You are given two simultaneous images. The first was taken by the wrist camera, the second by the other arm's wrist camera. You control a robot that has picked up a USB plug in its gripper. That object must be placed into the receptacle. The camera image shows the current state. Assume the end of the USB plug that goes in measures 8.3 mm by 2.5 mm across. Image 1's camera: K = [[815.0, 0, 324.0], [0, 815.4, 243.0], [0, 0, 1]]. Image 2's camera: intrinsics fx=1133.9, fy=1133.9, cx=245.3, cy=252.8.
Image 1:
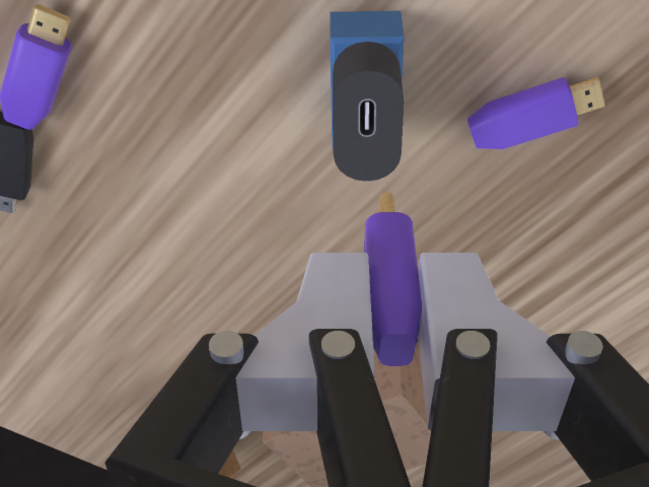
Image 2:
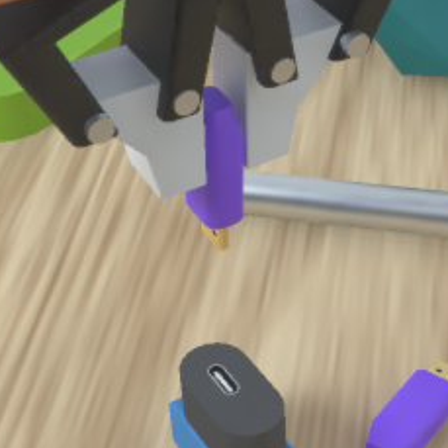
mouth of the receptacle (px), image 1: (367, 118)
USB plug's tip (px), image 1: (385, 209)
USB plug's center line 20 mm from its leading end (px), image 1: (392, 292)
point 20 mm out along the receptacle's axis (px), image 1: (369, 174)
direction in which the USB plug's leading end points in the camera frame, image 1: [0.00, -0.70, 0.72]
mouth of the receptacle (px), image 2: (223, 379)
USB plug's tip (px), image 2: (215, 237)
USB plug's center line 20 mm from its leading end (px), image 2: (212, 153)
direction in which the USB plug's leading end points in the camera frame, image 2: [0.00, 0.74, 0.67]
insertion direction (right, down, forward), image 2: [0.04, 0.76, 0.65]
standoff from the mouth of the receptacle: 0.0348 m
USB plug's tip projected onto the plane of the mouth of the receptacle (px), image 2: (224, 365)
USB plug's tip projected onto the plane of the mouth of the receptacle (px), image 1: (378, 104)
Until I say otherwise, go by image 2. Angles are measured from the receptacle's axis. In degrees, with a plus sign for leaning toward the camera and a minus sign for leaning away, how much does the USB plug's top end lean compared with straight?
+2°
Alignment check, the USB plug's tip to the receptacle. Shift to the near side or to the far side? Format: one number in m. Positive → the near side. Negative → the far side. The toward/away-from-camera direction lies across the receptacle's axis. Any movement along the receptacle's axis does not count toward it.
+0.0041
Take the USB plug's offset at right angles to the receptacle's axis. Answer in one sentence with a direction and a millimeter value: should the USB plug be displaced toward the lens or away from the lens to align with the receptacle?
It should be displaced 4.1 mm toward the lens.
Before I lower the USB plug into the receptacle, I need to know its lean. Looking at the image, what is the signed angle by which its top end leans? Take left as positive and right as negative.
-2°
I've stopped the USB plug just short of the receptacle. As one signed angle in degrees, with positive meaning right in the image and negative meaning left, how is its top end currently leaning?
2°
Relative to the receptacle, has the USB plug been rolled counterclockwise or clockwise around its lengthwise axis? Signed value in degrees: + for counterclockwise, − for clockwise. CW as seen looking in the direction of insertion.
-1
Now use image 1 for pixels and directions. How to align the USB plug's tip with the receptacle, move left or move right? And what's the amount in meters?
0.0025 m left
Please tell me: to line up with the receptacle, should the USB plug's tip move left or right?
left
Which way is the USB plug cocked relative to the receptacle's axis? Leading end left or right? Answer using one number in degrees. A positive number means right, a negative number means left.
-1
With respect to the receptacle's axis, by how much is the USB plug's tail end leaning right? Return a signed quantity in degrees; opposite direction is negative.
+1
